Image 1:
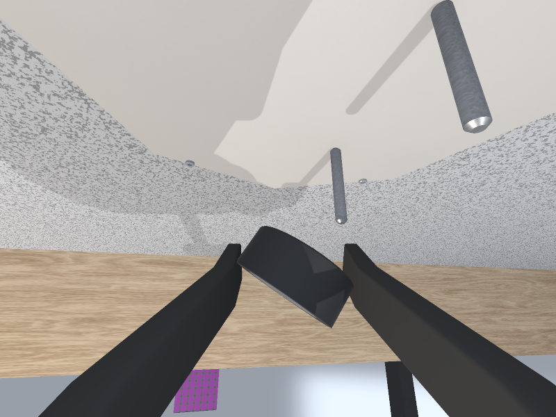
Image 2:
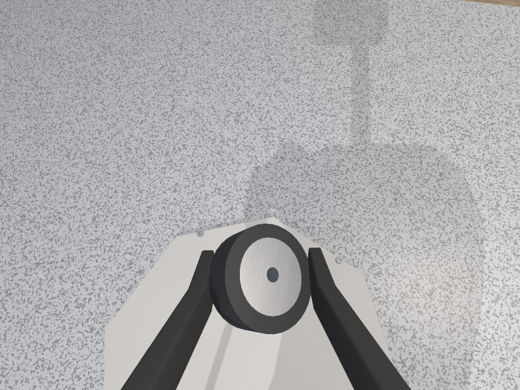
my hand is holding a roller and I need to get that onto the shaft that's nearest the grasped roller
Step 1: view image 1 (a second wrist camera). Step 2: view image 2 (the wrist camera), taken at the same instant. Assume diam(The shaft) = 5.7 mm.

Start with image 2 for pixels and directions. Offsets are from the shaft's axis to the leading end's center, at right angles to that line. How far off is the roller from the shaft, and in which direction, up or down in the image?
1.3 mm up

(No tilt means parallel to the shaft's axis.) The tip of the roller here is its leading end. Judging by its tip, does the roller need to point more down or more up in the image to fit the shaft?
up

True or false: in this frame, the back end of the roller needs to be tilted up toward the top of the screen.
False

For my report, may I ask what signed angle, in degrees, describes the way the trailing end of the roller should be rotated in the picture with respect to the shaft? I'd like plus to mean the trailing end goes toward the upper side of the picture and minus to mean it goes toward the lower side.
-1.9°

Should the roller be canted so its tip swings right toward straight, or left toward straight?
Right

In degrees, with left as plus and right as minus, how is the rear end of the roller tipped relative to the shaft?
-33.5°

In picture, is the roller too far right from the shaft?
Yes

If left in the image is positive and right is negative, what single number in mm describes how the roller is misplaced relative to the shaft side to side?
-18.1 mm

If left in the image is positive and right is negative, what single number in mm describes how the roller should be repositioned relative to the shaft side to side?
+18.1 mm
